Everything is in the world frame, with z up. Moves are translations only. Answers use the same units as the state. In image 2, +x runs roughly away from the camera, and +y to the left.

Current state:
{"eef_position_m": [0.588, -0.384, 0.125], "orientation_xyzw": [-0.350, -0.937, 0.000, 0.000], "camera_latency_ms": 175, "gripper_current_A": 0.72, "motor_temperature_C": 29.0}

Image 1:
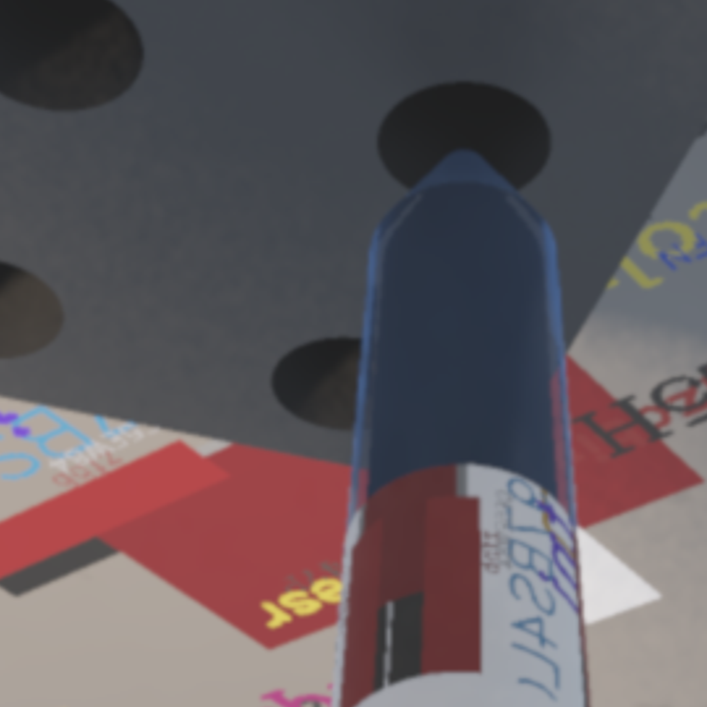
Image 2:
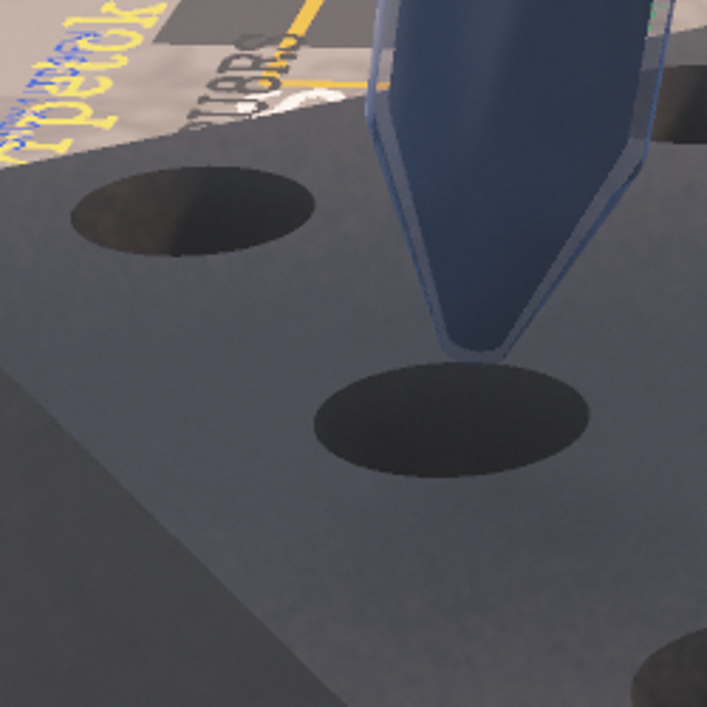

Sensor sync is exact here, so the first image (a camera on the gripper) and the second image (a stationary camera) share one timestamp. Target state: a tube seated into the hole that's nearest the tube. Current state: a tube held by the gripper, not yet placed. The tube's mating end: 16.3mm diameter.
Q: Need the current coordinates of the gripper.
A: [0.588, -0.384, 0.125]
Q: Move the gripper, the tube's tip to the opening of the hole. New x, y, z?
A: [0.589, -0.382, 0.120]
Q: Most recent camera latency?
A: 175 ms
